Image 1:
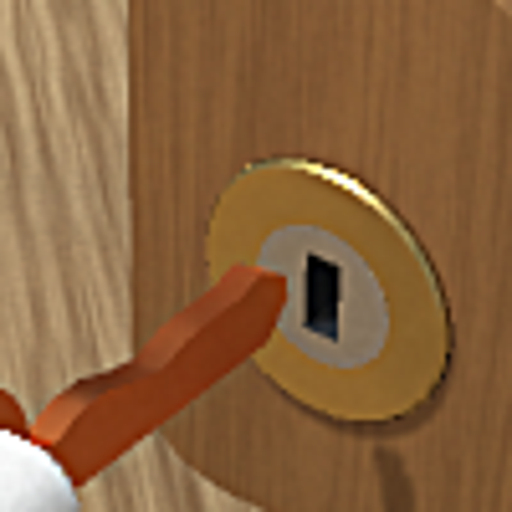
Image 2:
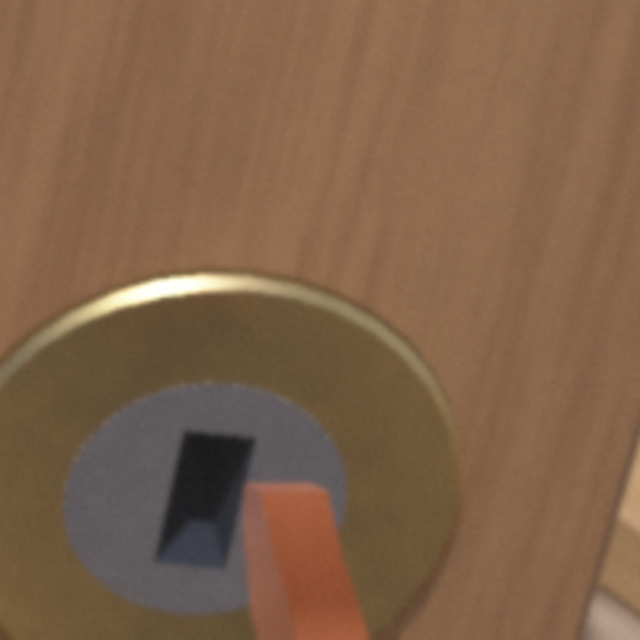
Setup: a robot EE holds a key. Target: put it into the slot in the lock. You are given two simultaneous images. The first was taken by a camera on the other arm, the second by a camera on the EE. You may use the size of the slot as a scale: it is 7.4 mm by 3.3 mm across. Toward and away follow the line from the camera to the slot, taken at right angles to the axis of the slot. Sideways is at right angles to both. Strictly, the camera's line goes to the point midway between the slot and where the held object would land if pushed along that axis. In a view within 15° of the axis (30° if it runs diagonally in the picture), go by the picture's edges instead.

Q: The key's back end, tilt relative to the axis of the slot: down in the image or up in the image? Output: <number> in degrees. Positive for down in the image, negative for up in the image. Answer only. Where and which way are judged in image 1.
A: -1.6
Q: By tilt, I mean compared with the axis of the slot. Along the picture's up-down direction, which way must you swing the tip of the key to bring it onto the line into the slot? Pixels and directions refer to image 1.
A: Upward
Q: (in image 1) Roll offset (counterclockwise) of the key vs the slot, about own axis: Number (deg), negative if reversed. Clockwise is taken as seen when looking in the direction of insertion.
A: 7.3
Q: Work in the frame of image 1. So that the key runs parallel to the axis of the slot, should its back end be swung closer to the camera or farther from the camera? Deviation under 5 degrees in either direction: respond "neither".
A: neither
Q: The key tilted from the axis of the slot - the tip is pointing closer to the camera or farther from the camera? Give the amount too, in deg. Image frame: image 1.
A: 1.5 degrees farther
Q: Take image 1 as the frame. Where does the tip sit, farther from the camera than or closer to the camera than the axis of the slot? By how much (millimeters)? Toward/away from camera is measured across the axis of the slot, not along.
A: 5 mm closer
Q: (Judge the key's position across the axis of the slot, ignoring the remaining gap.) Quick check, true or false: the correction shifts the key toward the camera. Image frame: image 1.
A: False
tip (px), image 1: (273, 282)
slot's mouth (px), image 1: (322, 297)
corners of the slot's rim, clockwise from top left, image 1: (307, 251), (341, 266), (337, 342), (303, 326)
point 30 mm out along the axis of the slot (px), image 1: (97, 485)
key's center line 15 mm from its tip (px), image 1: (157, 369)
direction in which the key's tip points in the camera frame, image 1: [0.54, -0.56, 0.63]
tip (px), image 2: (276, 503)
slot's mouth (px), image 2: (204, 500)
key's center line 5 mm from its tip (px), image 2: (298, 577)
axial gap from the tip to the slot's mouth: 8 mm
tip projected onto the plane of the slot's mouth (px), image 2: (243, 388)
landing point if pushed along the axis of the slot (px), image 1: (331, 235)
